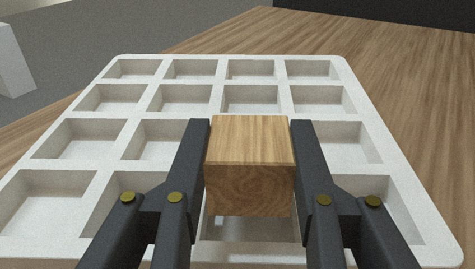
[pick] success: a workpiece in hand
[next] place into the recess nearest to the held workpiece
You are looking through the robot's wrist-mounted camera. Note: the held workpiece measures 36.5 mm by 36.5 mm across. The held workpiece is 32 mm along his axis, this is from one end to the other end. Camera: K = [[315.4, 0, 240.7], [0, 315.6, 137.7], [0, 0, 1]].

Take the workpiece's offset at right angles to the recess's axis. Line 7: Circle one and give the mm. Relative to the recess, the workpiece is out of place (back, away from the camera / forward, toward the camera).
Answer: Back, away from the camera, 6.7 mm

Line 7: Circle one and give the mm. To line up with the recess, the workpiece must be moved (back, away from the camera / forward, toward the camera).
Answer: Forward, toward the camera, 6.7 mm

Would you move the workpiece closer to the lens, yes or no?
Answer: Yes
